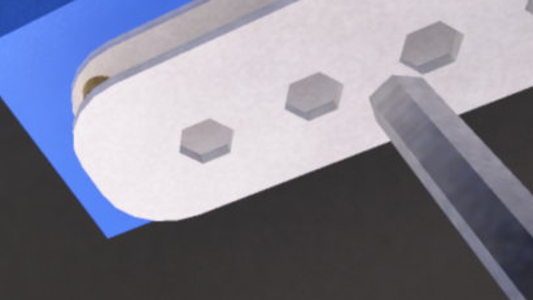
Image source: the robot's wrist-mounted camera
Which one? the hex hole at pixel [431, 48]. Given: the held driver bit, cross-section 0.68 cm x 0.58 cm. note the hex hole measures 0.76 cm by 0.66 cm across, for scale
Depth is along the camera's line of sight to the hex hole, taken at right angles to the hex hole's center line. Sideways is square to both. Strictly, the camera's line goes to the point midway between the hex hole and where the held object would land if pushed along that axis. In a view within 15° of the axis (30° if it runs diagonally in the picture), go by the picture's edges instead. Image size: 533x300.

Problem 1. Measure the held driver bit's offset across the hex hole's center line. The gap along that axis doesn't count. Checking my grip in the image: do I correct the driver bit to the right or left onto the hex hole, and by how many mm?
Right, 5.9 mm

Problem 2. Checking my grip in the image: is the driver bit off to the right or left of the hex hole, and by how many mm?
Left, 5.9 mm

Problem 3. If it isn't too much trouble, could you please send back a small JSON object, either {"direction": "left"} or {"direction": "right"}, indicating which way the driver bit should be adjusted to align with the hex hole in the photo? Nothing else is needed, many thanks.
{"direction": "right"}

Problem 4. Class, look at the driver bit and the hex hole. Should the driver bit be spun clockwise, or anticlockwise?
clockwise

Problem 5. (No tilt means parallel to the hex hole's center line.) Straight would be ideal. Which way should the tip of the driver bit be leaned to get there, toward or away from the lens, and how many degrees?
Toward the lens, 4°

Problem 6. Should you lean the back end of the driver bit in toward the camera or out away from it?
away

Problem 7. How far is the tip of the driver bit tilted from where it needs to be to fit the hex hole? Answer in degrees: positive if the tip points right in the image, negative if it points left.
-6°
